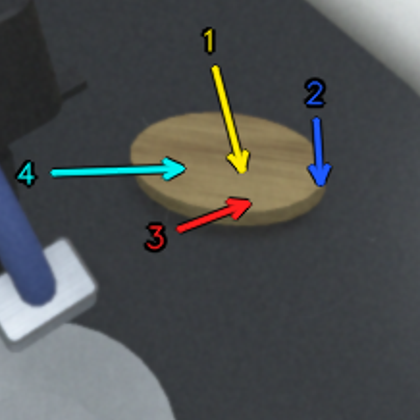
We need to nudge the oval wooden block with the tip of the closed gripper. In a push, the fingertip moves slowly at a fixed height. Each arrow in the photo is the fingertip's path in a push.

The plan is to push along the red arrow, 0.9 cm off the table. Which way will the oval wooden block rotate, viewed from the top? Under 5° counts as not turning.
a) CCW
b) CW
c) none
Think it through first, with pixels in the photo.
The push goes from (179, 229) to (246, 203).
In the photo, it goes mostly right.
The center of mass is at (228, 167).
The push's line passes below the center of mass.
Pushing right, below the center of mass, turns it counterclockwise.
Answer: a
